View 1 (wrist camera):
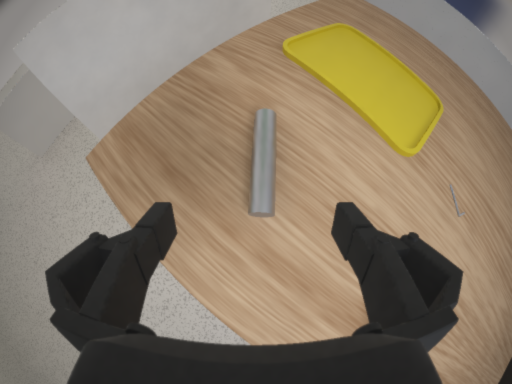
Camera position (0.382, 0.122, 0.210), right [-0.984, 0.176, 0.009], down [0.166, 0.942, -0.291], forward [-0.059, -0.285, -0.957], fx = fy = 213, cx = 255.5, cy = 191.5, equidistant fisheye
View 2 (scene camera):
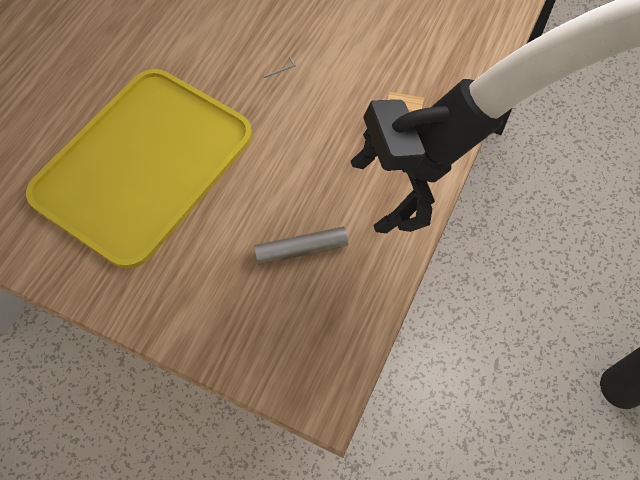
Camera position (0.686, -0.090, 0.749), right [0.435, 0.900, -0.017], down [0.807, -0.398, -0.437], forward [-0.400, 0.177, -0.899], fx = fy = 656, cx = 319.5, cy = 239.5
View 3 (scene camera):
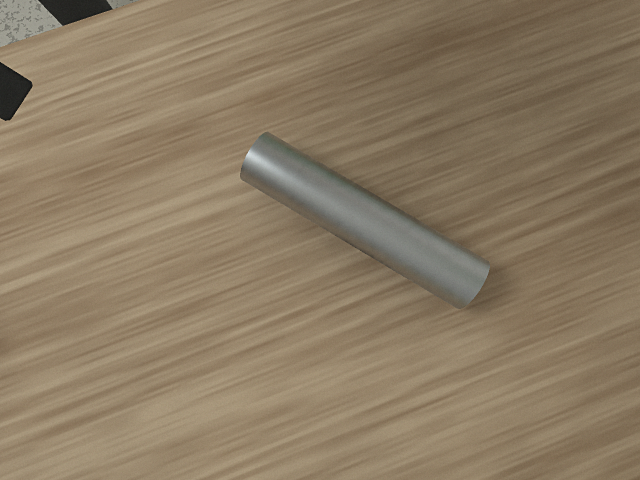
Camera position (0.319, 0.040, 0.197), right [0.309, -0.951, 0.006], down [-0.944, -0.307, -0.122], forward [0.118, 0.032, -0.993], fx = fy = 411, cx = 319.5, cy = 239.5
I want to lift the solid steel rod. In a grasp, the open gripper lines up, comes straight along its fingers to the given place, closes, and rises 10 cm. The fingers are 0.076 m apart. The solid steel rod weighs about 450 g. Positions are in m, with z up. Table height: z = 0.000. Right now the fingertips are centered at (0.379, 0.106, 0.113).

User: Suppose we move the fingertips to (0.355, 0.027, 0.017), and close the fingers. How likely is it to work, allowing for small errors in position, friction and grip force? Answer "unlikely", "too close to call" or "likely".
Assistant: likely
